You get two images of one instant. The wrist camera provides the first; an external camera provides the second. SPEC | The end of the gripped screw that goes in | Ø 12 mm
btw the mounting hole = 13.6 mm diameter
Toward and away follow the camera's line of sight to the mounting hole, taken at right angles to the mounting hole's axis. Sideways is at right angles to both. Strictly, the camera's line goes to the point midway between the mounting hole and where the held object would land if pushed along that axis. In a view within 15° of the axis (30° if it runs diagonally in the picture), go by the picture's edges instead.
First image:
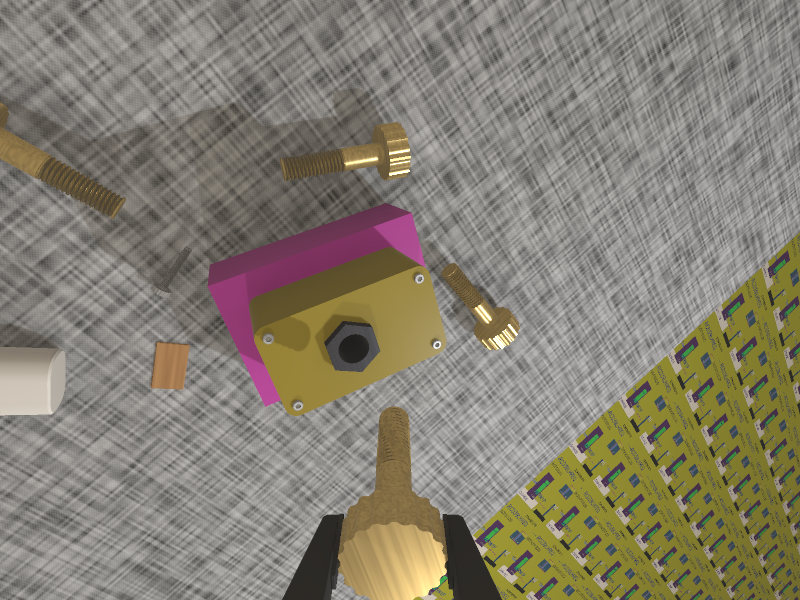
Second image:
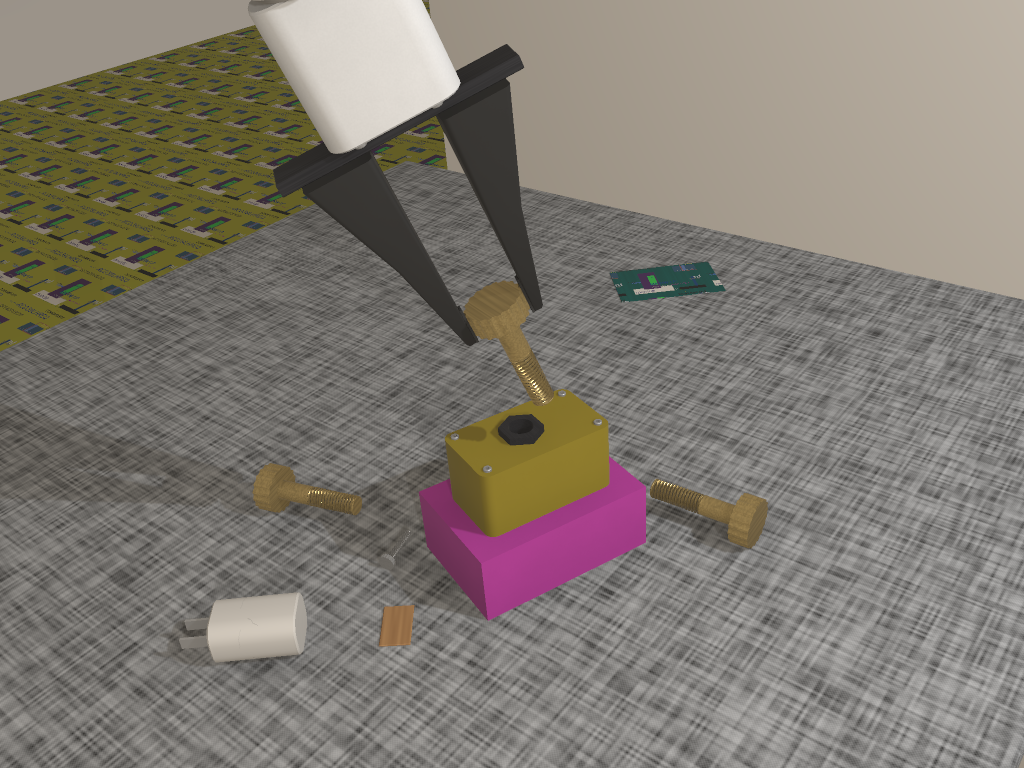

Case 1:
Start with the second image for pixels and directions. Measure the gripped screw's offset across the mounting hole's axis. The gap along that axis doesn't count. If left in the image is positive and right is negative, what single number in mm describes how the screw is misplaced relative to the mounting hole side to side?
-12.7 mm
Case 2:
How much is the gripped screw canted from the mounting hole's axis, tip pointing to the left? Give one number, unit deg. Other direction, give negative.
-19
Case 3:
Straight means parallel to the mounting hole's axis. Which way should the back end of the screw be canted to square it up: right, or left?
It should be canted right.
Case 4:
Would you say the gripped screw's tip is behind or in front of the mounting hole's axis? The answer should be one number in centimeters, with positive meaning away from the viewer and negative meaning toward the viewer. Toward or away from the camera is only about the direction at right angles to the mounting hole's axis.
-1.65
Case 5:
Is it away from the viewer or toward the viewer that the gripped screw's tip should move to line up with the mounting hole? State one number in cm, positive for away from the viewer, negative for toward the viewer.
1.65
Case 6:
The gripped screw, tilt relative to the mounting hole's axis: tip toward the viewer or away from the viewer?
Away
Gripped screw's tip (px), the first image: (394, 418)
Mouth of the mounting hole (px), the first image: (353, 348)
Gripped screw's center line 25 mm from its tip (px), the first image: (393, 462)
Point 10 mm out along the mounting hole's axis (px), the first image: (360, 358)
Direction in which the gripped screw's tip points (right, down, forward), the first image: [-0.01, -0.34, 0.94]
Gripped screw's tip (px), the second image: (543, 398)
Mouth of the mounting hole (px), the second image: (520, 426)
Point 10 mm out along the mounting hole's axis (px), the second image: (519, 410)
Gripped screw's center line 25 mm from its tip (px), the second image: (524, 361)
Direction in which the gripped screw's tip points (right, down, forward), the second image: [0.39, 0.72, 0.58]
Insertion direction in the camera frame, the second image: [0.07, 0.84, 0.54]
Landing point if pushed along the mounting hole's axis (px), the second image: (546, 443)
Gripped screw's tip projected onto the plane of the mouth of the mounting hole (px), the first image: (373, 384)
